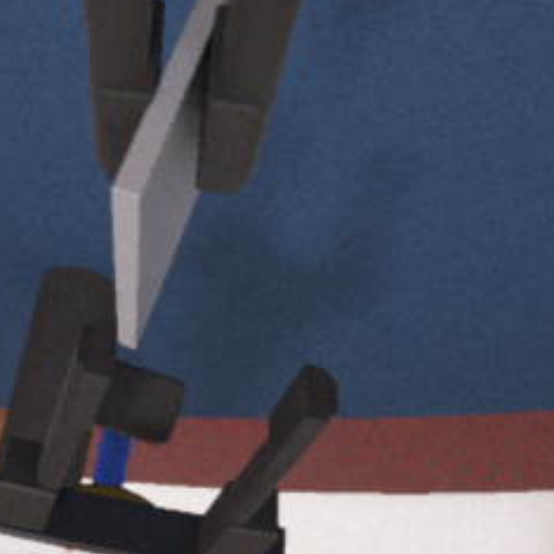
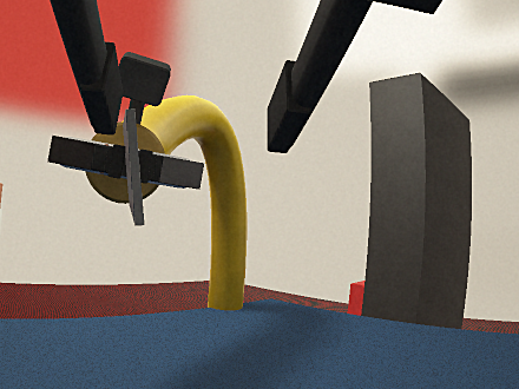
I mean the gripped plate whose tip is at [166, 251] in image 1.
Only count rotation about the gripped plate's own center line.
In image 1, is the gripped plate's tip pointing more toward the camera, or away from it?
Away
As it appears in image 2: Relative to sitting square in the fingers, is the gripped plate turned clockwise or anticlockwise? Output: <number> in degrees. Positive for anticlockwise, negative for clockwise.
15
